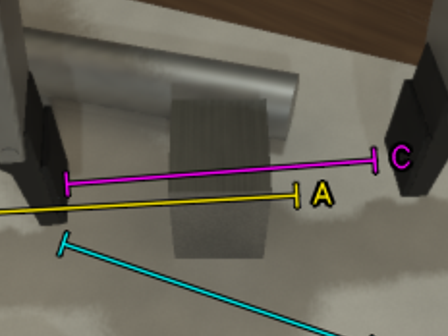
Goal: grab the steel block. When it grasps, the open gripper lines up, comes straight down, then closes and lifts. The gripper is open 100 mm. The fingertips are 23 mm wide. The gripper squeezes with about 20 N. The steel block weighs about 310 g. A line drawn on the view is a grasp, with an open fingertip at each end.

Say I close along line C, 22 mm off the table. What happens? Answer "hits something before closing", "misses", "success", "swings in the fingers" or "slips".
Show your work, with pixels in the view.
Open fingertips: [66, 184] and [374, 160]
Way in: clear.
The fingers overlap it by 14 mm from their tips.
Width at the pads: 31 mm
Once gripped, the pads press on it head-on.
Weight: about 310 g
Center of mass: [218, 181], 0 mm horizontally from the middle of where it's gripped
The pads can hold that.
Answer: success
